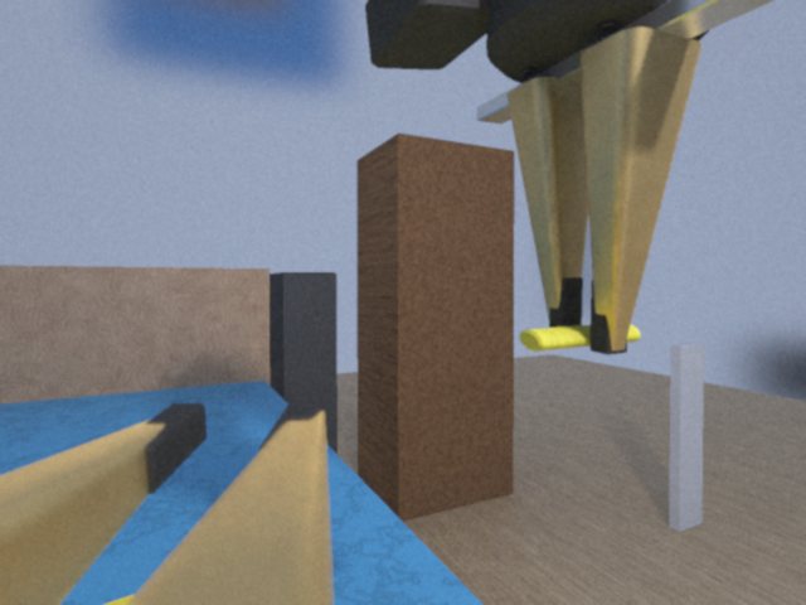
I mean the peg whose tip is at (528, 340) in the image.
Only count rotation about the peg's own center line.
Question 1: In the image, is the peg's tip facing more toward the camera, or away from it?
toward
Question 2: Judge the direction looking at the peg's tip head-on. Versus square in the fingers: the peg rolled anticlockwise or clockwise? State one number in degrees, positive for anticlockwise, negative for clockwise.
-6
